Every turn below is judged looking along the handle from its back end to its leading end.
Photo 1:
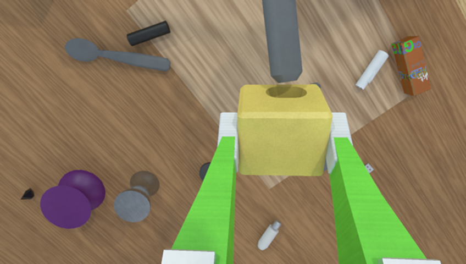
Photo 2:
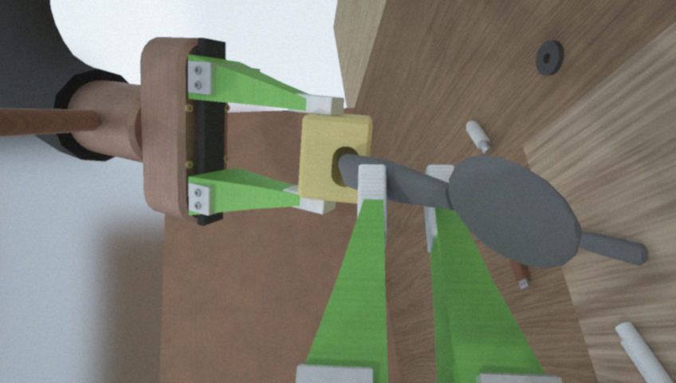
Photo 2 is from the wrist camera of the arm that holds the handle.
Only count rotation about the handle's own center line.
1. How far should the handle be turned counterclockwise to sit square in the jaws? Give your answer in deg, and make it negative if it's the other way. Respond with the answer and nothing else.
-20
